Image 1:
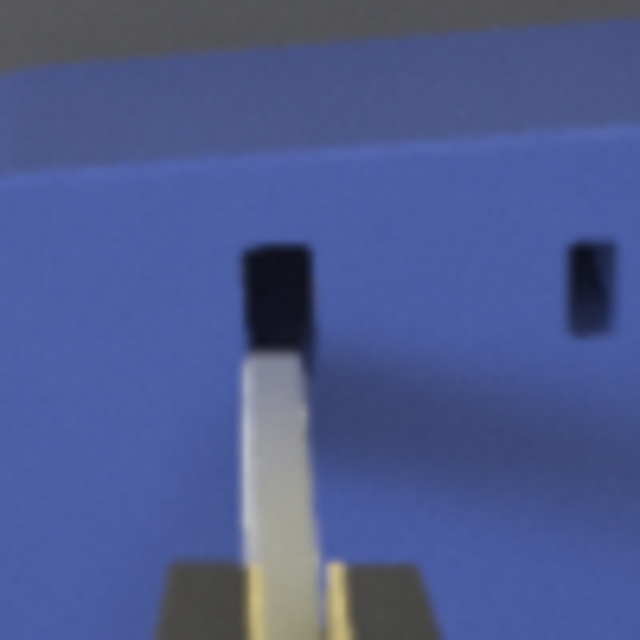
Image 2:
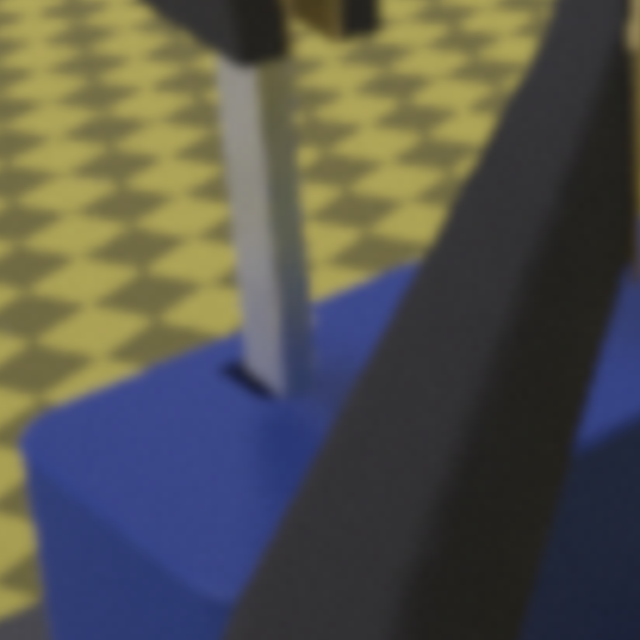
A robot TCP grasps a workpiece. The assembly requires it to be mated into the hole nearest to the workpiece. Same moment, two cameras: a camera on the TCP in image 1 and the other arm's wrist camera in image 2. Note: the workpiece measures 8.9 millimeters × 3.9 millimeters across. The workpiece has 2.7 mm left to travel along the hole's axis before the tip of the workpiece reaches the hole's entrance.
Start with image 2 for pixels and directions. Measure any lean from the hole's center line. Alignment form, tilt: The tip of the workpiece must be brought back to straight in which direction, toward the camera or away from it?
The tip must be brought back 2° toward the camera.

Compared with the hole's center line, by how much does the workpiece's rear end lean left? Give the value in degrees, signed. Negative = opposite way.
-1

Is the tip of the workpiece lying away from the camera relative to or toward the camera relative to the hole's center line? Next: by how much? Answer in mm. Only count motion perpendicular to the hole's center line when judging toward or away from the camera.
Toward, 5.9 mm

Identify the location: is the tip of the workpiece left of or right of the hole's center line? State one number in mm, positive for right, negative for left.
2.1

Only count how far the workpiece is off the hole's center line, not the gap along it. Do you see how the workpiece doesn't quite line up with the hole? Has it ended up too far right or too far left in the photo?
It's ended up too far right.
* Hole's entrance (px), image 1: [280, 313]
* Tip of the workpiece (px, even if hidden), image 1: [271, 411]
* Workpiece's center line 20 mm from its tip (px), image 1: [279, 537]
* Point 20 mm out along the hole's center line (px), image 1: [289, 420]
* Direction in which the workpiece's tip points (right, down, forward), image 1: [0.00, -0.50, 0.86]
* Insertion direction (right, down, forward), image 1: [0.00, -0.47, 0.88]
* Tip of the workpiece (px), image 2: [282, 379]
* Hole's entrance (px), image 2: [261, 377]
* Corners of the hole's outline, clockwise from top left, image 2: [214, 369], [256, 352], [309, 384], [267, 403]
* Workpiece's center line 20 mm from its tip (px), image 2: [266, 205]
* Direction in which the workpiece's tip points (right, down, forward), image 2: [0.00, 0.93, 0.38]
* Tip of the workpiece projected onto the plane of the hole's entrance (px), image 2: [285, 401]
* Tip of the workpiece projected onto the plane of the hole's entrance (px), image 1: [270, 397]
